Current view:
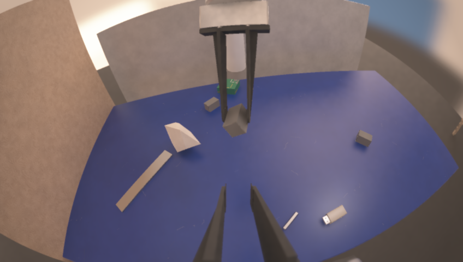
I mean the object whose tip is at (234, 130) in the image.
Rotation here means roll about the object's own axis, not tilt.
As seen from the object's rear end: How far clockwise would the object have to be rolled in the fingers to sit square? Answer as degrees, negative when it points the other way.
-29.2
